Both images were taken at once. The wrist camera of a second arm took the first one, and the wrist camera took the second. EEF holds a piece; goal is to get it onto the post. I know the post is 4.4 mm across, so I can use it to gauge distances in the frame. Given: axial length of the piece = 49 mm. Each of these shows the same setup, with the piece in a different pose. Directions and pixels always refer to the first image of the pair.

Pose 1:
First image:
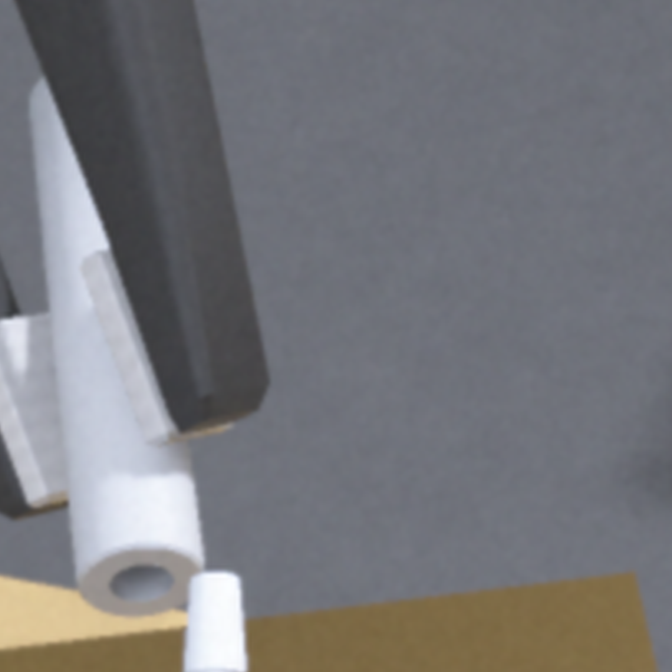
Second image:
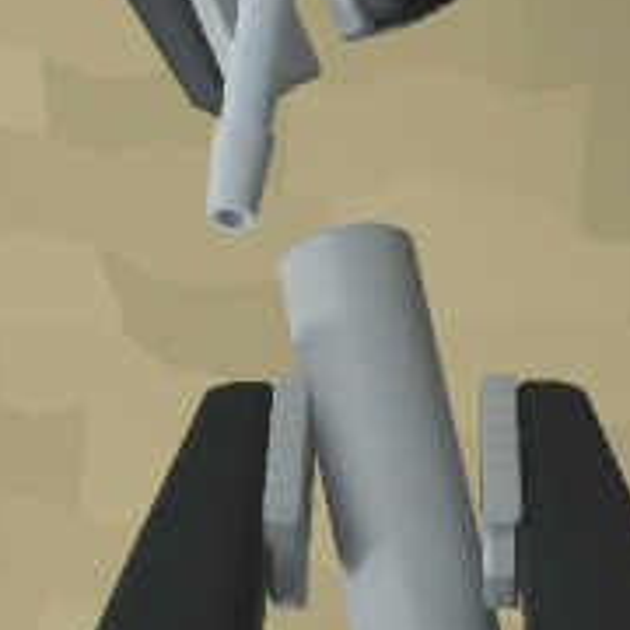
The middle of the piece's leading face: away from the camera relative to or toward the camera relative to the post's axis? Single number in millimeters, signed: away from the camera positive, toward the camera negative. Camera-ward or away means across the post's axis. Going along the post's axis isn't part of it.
6.3
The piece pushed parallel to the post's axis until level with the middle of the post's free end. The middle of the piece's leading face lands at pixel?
[141, 604]
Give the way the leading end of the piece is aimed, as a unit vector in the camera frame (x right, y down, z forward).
[0.11, 0.88, -0.46]

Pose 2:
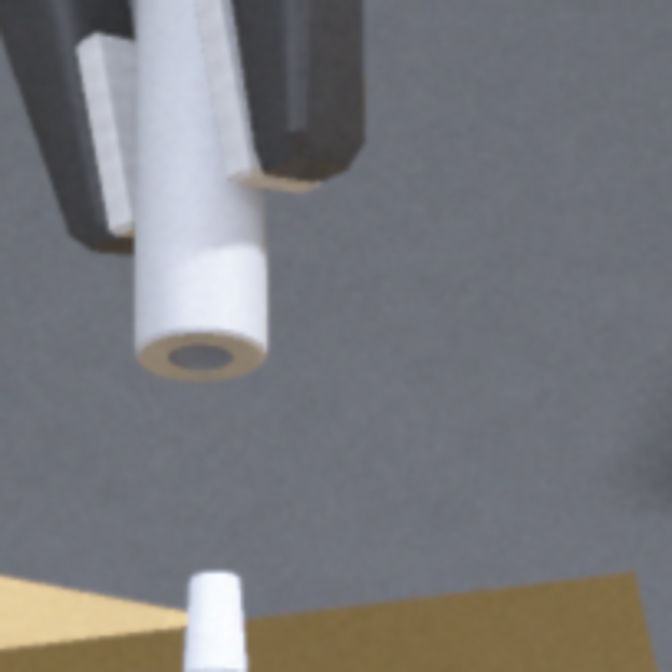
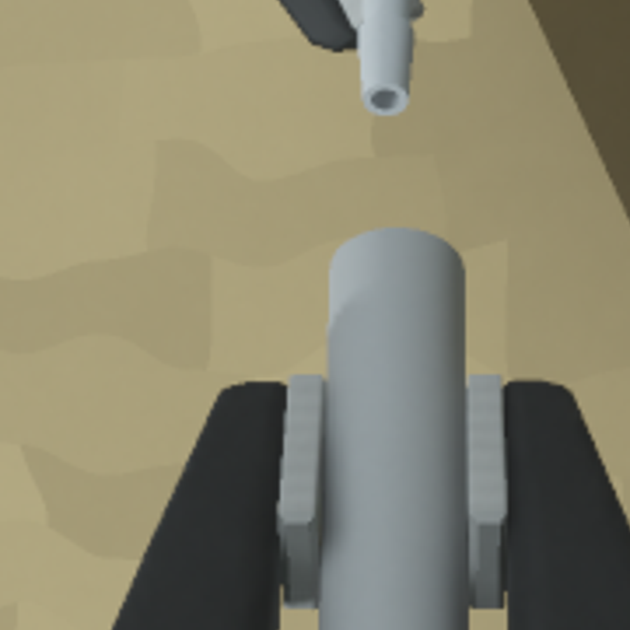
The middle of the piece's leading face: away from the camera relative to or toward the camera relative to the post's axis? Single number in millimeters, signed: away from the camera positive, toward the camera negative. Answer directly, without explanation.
0.4
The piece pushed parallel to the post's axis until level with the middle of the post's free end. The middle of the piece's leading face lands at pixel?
[200, 581]
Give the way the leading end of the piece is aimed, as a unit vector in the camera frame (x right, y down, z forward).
[0.00, 0.98, -0.18]
